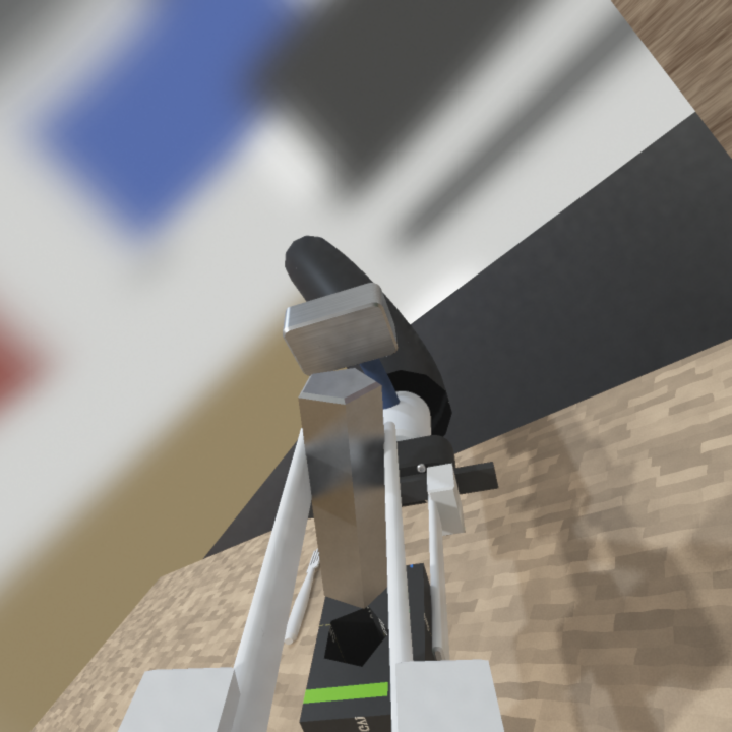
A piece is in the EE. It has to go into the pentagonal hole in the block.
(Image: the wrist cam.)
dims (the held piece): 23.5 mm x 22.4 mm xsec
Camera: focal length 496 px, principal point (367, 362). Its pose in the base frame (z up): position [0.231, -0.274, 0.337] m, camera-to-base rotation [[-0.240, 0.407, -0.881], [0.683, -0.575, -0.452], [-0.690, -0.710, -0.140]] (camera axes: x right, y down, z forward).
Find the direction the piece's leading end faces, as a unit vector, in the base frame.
[0.04, -0.65, -0.76]

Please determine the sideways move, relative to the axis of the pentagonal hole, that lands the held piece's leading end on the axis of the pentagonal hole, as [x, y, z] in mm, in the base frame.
[3.6, -5.3, 3.0]

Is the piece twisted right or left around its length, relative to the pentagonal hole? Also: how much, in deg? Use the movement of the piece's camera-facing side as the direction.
1.2° left

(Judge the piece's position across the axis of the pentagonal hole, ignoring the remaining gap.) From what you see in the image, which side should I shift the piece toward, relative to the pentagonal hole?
The left

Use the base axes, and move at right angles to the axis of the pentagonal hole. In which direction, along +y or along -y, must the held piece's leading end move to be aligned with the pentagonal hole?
-y

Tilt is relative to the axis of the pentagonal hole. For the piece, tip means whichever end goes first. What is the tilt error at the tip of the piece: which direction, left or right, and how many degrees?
Left, 10.5°

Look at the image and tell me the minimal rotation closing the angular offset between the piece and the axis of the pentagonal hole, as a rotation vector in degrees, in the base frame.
[11, 2, -1]

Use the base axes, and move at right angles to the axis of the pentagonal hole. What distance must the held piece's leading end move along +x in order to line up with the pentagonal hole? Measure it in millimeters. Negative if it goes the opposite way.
+4

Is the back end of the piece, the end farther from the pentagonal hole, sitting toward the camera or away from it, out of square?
Toward the camera

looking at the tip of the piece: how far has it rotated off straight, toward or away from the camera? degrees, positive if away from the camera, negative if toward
+4.1°
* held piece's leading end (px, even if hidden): (357, 582)
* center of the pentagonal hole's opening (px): (355, 635)
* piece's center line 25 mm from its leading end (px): (351, 522)
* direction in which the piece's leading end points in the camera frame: [0.07, 0.93, 0.37]
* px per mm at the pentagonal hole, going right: 2.9
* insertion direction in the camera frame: [0.26, 0.90, 0.35]
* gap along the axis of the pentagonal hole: 21 mm
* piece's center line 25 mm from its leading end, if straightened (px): (336, 524)
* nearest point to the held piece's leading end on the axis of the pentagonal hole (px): (337, 590)
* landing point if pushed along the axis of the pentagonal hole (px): (373, 627)
